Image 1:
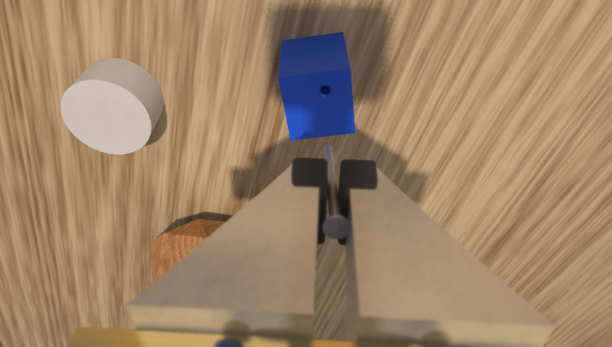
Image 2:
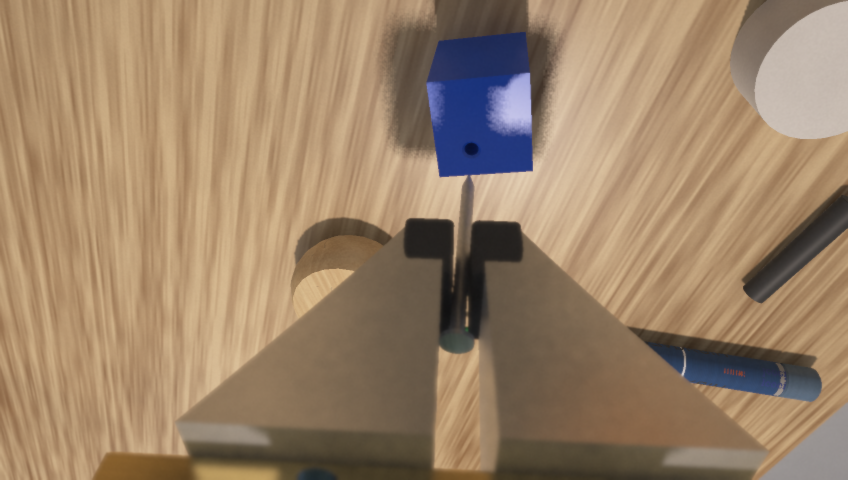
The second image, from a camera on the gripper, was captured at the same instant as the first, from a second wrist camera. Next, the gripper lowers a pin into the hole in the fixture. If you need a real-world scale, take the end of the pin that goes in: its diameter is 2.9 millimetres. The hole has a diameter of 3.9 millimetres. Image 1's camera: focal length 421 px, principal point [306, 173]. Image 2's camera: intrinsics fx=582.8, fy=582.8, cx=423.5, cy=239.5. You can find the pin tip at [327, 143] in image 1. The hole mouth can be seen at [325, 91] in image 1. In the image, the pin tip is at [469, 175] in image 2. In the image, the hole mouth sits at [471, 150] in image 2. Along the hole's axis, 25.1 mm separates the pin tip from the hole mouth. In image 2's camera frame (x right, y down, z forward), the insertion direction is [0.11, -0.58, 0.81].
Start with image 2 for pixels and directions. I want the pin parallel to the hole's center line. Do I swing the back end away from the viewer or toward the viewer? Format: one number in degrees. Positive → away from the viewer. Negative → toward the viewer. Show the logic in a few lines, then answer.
Tip at [469, 175]
30 mm back along its center line: [461, 269]
If it were straight, that would be at [461, 250]
The difference has a component of 20.3 px away from the viewer
At about 3.98 px/mm, that's 20.3 / 3.98 = 5.1 mm
Its back end leans asin(5.1 / 30) = 10° that way, so its tip points toward the viewer
Answer: -10
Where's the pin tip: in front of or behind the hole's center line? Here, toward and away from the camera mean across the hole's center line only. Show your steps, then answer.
Image 2: tip at [469, 175], hole at [471, 150]
Image 1: tip at [327, 143], hole at [325, 91]
Let g be the gap along the axis, d the offset away from image 2's camera, and s the offset to the right in image 2
s ≈ 0.0 mm
In image 2 it looks 5.9 mm out along the axis: 0.45 g + 0.89 d = 5.9
In image 1 it looks 17.3 mm out along the axis: 0.47 g - 0.87 d - 0.13 s = 17.3
Solving: g = 25.4 mm, d = -6.2 mm
Answer: In front
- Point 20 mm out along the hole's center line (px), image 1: [328, 119]
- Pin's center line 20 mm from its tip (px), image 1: [330, 171]
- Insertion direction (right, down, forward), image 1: [-0.01, -0.63, 0.78]
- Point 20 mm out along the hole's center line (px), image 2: [467, 186]
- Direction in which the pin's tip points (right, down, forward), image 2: [0.10, -0.71, 0.69]
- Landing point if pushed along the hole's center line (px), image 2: [473, 129]
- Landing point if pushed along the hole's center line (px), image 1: [324, 105]
